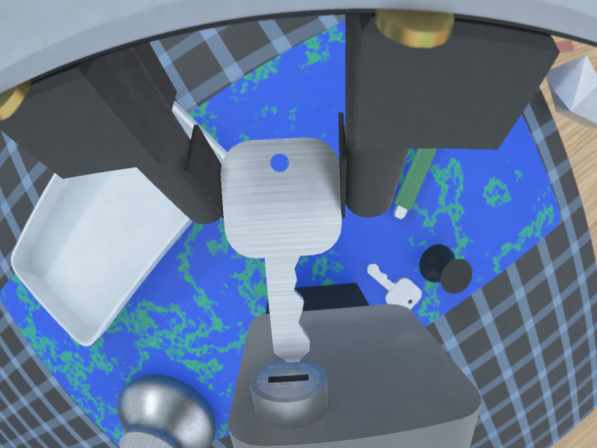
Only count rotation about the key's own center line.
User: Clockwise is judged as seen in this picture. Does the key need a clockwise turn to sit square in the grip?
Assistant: yes
